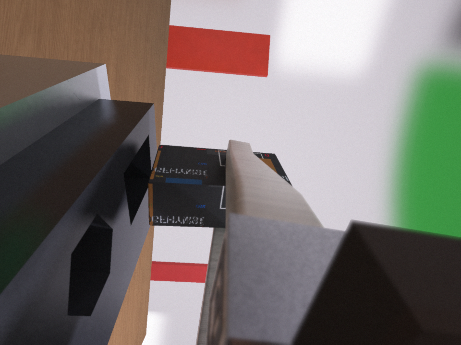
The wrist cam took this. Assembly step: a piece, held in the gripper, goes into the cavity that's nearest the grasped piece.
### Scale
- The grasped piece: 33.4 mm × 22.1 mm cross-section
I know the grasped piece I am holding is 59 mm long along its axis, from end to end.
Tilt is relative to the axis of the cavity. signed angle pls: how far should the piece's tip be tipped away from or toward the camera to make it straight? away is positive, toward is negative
+5.8°

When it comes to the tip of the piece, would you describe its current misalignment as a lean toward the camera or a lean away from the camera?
Toward

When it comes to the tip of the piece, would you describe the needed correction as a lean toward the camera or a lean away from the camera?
Away

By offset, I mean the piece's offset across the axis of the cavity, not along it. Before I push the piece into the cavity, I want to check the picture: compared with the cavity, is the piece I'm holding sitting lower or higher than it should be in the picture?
lower

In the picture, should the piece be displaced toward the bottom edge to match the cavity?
No

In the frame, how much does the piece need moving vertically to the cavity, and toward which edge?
2.0 mm, toward the top edge
